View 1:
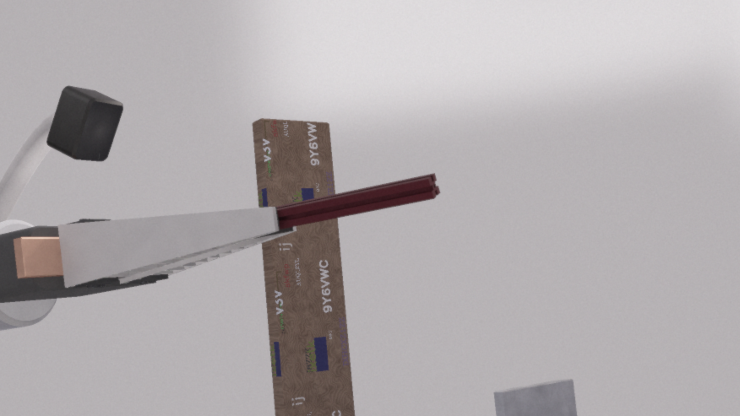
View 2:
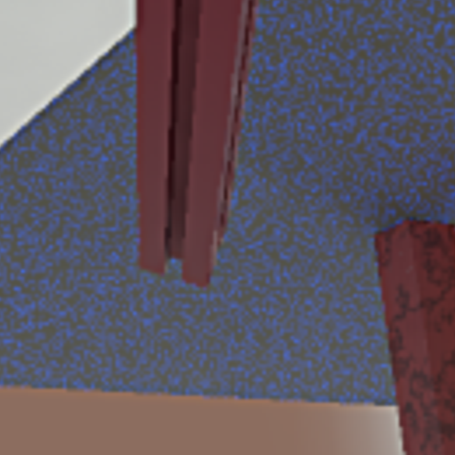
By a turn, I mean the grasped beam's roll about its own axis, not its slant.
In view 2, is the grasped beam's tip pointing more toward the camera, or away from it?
away
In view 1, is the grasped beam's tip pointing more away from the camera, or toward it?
toward
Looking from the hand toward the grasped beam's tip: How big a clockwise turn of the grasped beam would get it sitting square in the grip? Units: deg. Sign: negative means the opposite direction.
-19
